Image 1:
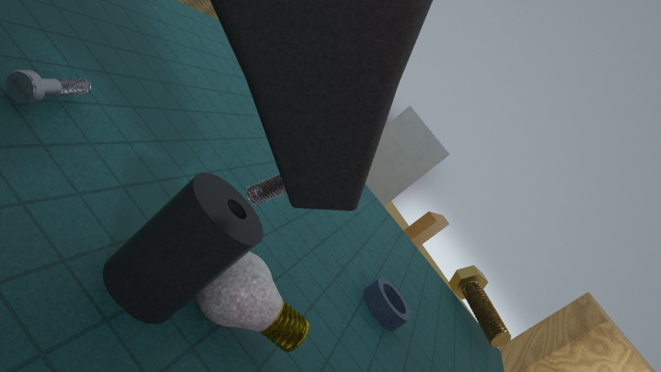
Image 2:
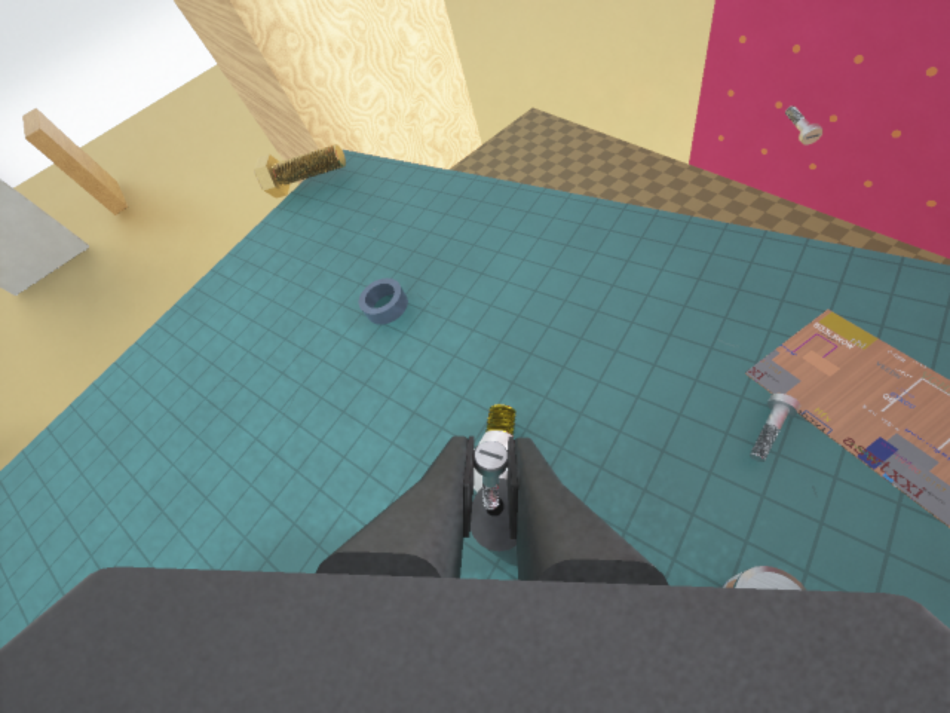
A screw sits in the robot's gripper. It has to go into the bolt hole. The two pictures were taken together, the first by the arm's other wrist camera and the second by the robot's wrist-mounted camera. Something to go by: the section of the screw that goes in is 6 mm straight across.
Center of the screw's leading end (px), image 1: (251, 195)
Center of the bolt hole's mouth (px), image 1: (237, 209)
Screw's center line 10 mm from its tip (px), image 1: (280, 184)
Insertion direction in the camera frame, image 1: [-0.73, 0.62, 0.28]
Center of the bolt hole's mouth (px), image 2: (494, 506)
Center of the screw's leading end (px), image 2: (490, 502)
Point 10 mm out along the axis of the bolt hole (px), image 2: (488, 499)
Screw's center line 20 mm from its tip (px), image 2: (490, 473)
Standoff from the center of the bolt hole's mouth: 6 mm
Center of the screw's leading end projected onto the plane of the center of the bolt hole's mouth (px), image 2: (494, 506)
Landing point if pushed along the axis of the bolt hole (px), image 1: (237, 208)
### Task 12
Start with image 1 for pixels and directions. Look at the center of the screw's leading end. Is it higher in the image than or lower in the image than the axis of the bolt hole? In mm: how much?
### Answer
0 mm
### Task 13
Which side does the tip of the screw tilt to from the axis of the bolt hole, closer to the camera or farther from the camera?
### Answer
Farther
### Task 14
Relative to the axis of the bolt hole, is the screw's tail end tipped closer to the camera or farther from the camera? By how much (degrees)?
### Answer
7° closer
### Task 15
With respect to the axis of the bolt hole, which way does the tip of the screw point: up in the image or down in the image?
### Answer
Up
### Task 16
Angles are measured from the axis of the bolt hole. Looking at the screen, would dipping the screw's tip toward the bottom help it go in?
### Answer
Yes
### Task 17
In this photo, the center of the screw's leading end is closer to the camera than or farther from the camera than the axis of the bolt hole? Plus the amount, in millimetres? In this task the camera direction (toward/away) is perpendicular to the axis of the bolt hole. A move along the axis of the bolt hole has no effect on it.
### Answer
0 mm
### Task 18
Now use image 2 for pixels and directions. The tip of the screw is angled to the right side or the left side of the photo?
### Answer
It is angled to the left side.
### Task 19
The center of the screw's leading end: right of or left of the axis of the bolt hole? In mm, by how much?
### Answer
0 mm
